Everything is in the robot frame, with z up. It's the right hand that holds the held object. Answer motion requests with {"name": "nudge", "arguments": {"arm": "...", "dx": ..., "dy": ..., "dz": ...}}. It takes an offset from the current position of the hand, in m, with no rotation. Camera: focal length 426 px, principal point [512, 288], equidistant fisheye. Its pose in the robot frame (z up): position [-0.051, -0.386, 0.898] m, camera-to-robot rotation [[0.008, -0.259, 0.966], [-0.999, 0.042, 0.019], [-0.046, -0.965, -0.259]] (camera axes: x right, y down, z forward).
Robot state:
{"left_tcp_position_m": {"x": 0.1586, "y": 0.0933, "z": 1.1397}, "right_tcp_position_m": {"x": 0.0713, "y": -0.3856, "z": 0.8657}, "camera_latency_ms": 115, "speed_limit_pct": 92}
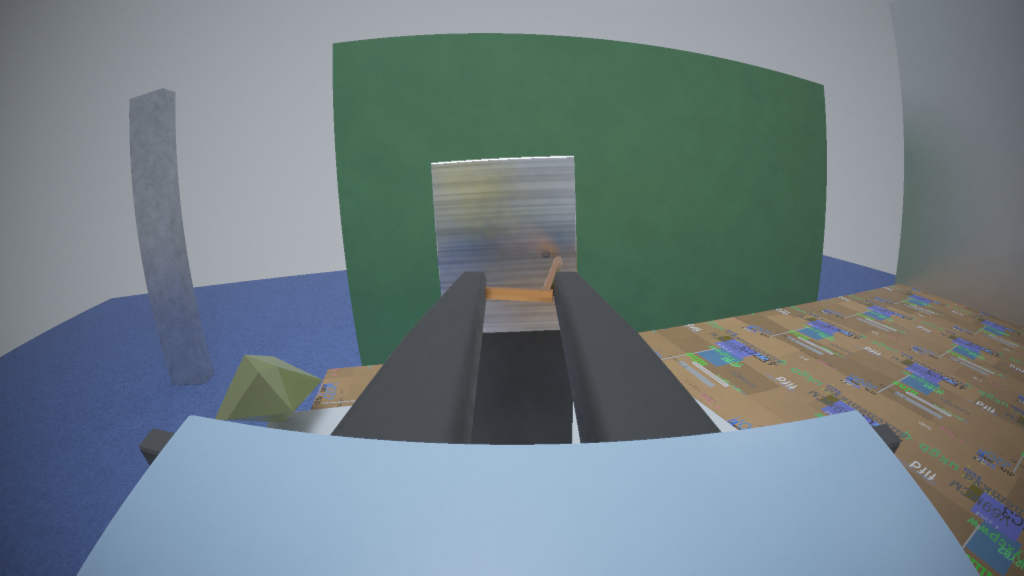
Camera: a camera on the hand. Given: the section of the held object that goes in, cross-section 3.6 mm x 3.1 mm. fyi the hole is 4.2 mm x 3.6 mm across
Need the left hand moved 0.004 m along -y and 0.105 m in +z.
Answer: {"name": "nudge", "arguments": {"arm": "left", "dx": 0.0000, "dy": -0.0040, "dz": 0.1050}}
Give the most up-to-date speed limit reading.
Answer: 92%
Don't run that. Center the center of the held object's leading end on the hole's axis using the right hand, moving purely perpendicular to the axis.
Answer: {"name": "nudge", "arguments": {"arm": "right", "dx": 0.0000, "dy": 0.0044, "dz": 0.0016}}
